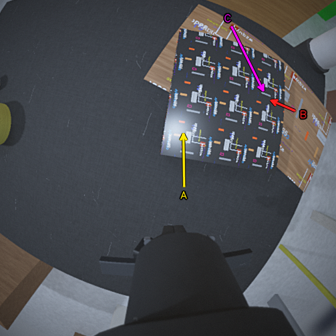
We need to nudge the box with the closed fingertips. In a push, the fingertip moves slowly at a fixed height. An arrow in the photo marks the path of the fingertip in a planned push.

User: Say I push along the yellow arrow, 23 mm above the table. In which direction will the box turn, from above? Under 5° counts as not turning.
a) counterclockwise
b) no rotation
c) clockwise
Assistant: c

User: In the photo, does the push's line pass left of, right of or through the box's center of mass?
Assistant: Left of it

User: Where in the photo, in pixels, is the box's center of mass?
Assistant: [227, 102]

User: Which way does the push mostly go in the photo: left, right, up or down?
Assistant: up

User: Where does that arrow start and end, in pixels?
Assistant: From [184, 186] to [183, 134]
